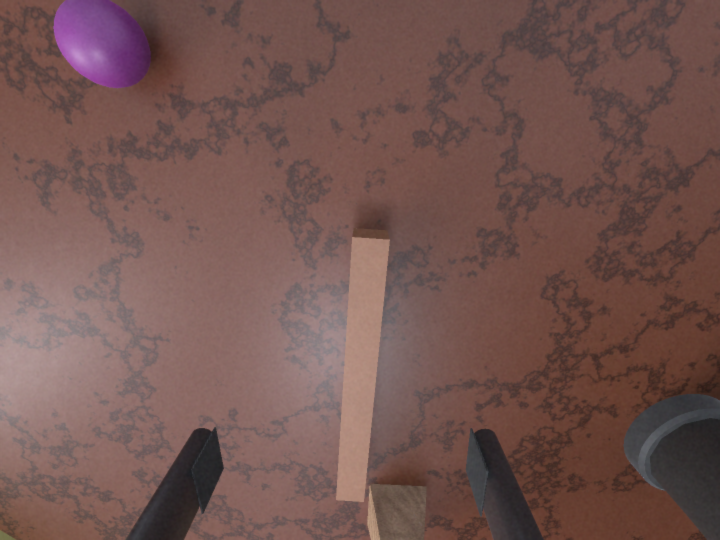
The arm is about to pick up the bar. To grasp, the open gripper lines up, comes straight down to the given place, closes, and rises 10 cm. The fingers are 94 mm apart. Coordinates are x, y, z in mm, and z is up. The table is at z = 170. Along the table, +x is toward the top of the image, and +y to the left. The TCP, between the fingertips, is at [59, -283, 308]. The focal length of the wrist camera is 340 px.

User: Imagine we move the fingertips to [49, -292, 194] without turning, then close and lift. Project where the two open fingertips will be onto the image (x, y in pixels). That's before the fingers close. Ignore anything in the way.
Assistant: [300, 327] and [433, 327]

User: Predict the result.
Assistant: It's held firmly, and lifts cleanly.
